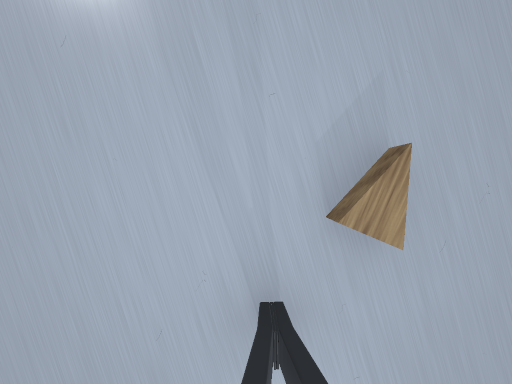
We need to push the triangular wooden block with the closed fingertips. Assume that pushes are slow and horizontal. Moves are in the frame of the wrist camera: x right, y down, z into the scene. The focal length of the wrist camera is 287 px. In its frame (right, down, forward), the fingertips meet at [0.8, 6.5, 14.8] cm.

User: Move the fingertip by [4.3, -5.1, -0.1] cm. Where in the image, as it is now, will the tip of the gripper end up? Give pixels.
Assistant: [356, 220]

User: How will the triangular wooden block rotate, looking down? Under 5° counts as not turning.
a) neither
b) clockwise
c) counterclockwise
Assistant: a
